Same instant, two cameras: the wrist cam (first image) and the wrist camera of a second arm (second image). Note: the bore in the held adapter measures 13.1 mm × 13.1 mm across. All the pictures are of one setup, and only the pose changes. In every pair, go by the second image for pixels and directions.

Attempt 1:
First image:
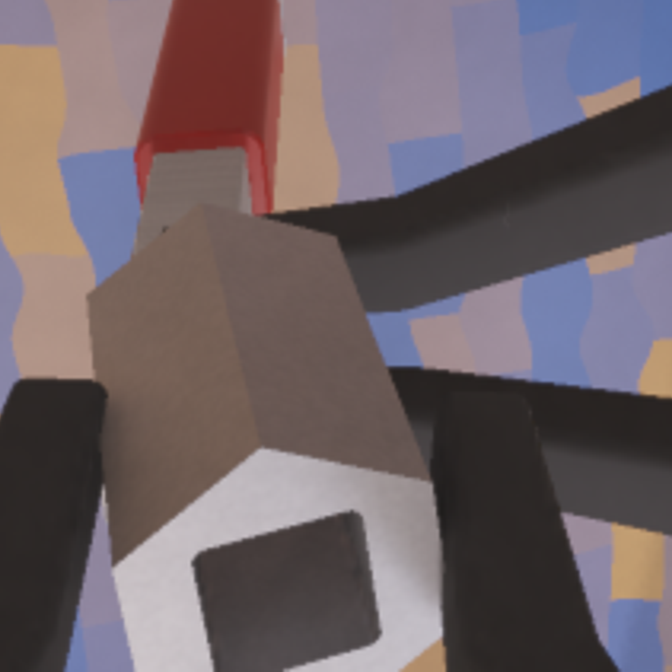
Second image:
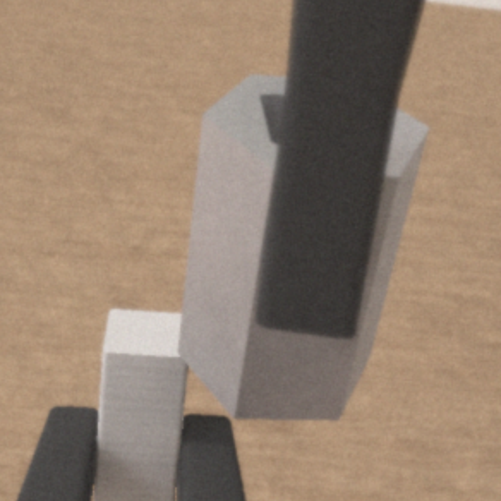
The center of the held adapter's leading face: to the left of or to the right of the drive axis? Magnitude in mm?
19 mm right
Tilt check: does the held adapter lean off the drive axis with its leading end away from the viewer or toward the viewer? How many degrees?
11.0° away
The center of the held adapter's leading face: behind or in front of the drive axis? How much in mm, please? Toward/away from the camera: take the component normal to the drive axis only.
7 mm in front
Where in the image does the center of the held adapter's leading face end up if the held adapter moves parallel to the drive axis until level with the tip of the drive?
(272, 371)
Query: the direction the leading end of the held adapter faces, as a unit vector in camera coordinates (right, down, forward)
[-0.11, 0.85, 0.51]

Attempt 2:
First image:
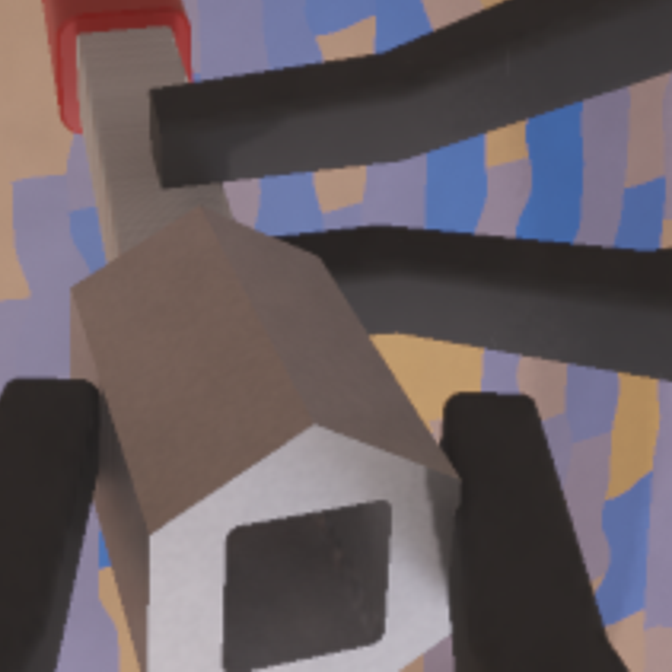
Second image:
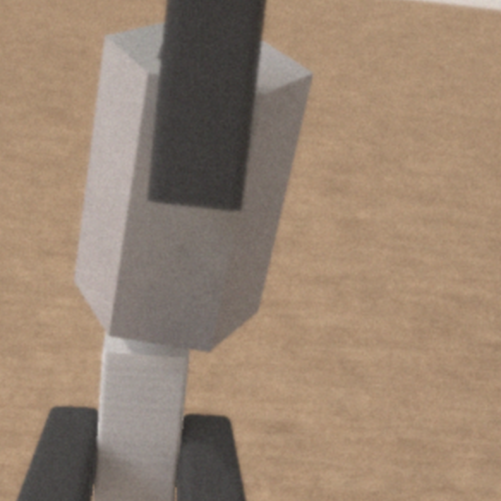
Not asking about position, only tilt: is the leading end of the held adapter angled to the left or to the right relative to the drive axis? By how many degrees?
4.2° left
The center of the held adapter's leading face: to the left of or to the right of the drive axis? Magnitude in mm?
2 mm right
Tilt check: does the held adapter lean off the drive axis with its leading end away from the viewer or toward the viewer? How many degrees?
4.4° away
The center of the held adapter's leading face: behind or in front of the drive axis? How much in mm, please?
0 mm
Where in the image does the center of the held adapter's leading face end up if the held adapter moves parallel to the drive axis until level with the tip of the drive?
(163, 333)
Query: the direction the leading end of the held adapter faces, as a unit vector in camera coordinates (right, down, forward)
[-0.18, 0.90, 0.40]

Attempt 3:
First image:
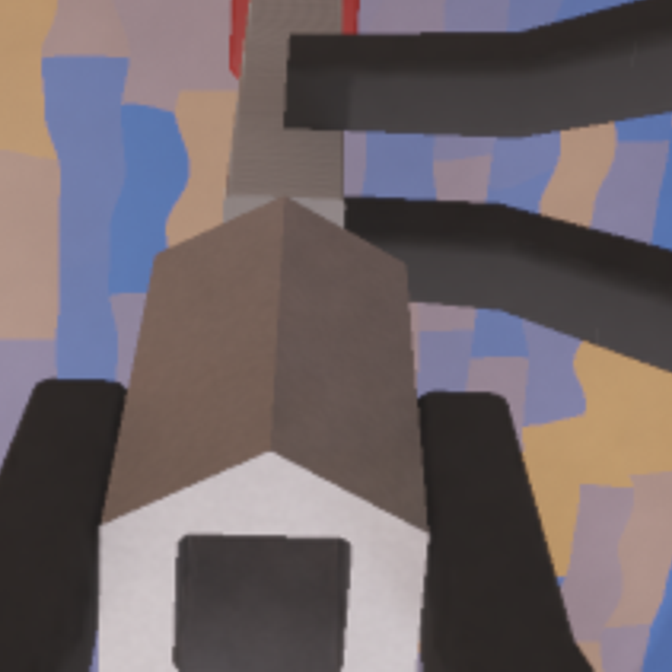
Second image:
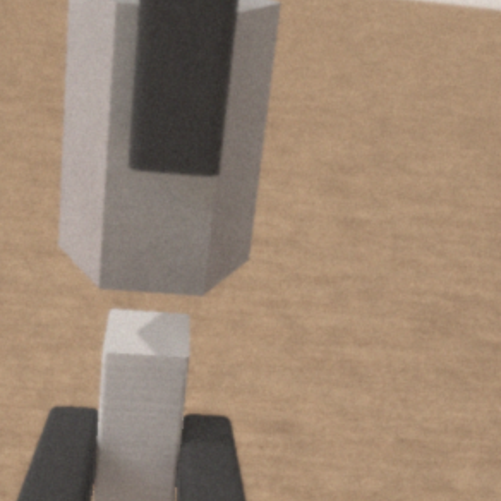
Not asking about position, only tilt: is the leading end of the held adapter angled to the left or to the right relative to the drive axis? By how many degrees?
0.0°
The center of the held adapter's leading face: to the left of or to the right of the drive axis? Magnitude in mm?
0 mm
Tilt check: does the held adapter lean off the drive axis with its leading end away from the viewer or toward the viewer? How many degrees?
0.0°
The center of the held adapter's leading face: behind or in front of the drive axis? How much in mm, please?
0 mm
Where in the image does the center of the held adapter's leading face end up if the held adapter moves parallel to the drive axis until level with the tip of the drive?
(148, 332)
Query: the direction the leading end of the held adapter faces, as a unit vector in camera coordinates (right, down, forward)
[-0.10, 0.94, 0.33]

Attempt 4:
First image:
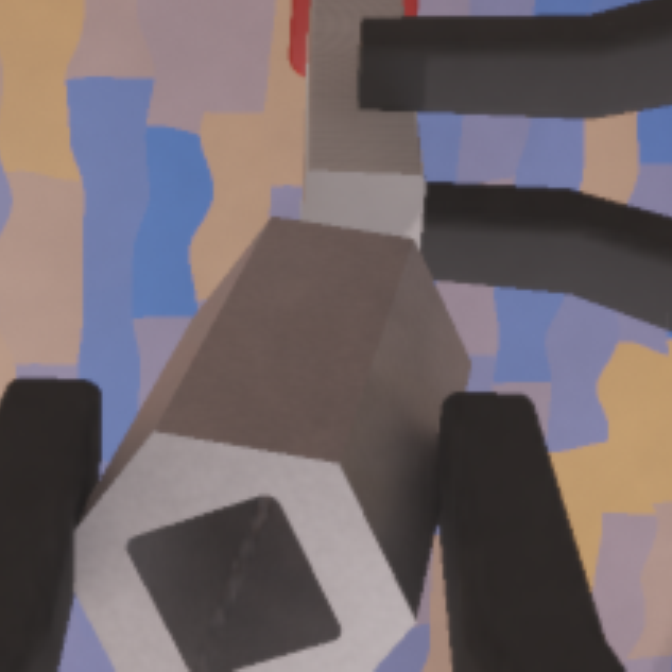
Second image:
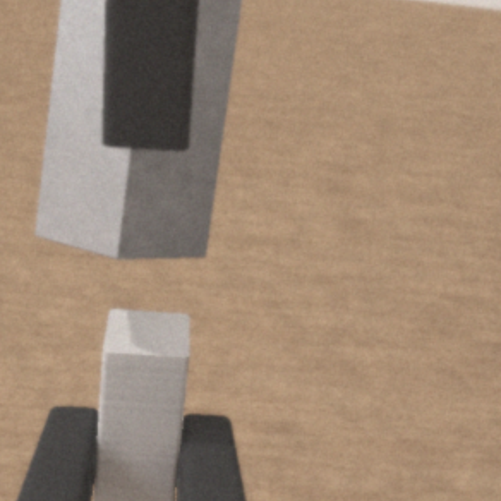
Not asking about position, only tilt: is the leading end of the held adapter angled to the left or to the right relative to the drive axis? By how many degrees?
2.9° left
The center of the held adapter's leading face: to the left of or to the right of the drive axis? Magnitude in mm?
5 mm left
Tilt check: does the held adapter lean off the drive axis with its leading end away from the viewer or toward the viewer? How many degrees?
11.4° toward
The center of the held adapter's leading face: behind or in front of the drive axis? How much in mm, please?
3 mm behind
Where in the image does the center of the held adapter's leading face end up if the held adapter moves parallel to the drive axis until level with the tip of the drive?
(118, 320)
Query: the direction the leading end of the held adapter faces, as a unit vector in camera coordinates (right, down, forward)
[-0.14, 0.98, 0.14]

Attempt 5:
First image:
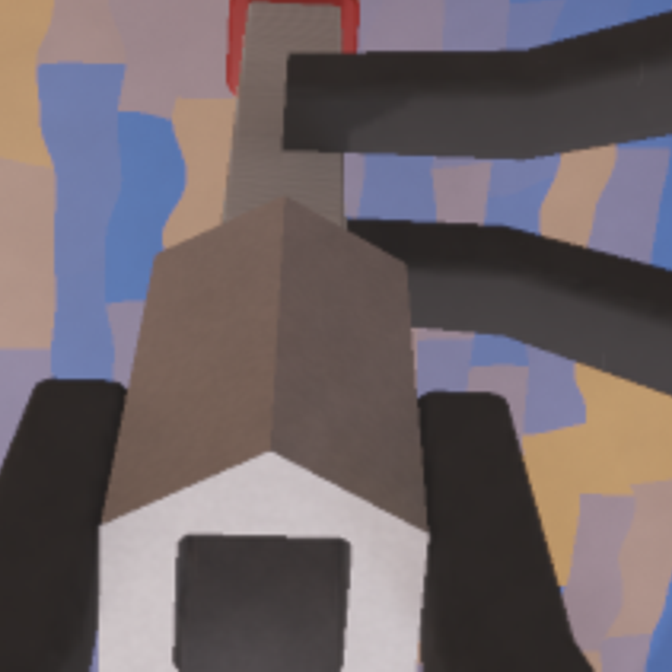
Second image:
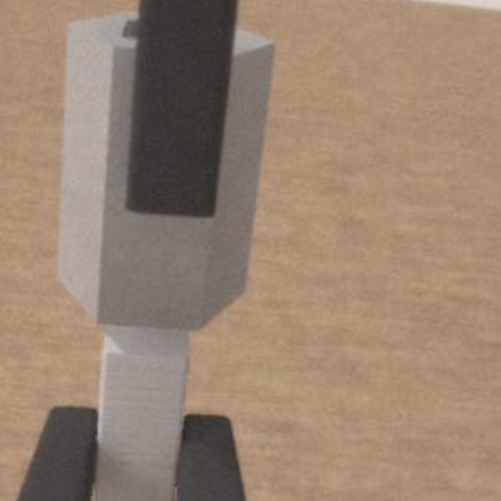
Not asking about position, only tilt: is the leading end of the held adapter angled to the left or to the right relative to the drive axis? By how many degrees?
0.0°
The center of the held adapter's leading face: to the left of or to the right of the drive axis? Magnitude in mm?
0 mm
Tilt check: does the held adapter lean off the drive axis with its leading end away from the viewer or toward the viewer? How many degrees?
0.1° toward
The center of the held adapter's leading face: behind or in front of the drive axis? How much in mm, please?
0 mm
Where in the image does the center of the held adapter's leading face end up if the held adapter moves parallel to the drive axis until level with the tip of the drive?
(148, 332)
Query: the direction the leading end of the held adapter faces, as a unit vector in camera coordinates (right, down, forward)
[-0.10, 0.94, 0.33]

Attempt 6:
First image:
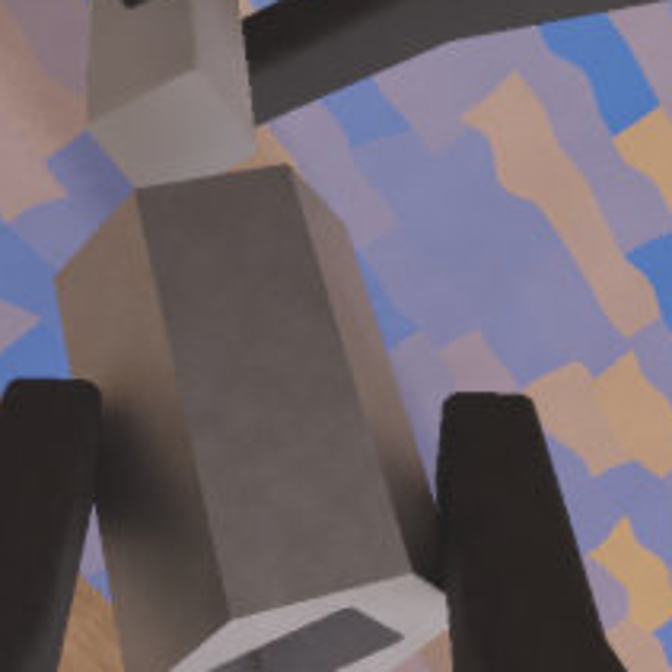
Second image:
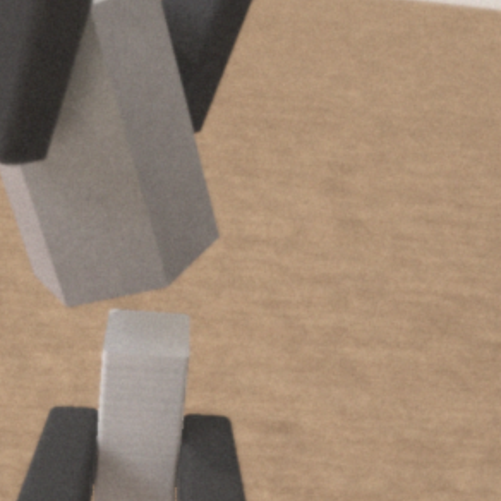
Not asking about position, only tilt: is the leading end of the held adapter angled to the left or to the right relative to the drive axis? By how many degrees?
18.6° right
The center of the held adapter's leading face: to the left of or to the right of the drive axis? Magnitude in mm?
4 mm left
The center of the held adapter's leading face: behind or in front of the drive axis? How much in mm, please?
0 mm
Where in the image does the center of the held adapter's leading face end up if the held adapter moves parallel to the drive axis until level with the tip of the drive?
(121, 331)
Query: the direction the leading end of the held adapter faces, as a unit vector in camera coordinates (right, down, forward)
[0.22, 0.91, 0.34]
